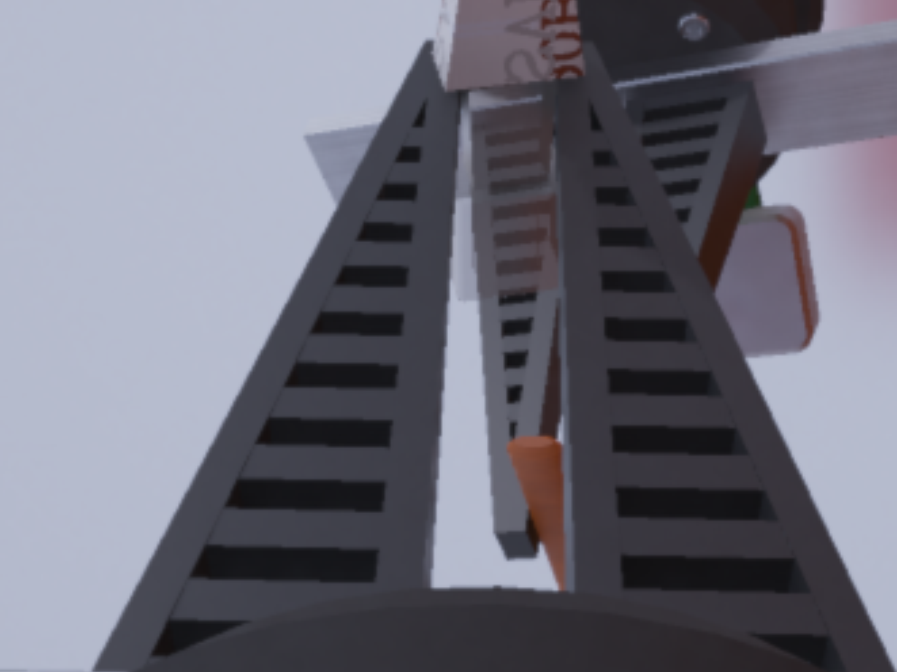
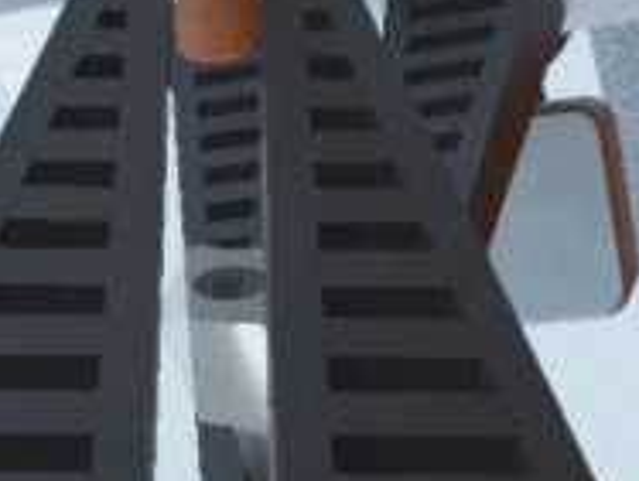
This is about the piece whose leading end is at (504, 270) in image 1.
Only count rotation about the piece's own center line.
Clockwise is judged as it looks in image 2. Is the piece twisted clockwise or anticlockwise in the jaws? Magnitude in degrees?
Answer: clockwise, 13 degrees
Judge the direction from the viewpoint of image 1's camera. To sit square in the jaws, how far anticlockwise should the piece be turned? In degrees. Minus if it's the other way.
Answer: -13
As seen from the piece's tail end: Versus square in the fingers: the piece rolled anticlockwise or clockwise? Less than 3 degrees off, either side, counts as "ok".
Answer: anticlockwise
